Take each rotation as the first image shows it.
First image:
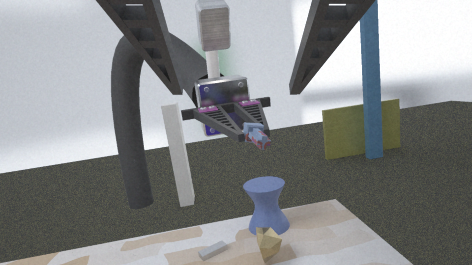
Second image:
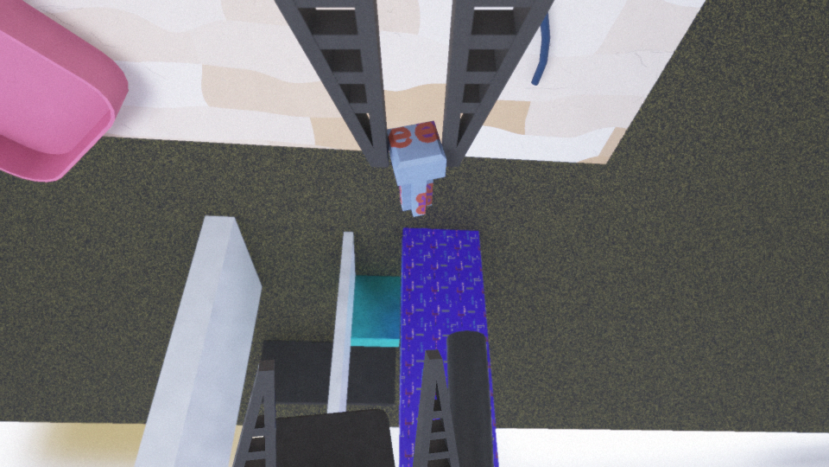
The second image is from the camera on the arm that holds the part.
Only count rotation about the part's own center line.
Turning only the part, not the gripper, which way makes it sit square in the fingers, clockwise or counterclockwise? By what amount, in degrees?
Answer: 13.0° counterclockwise
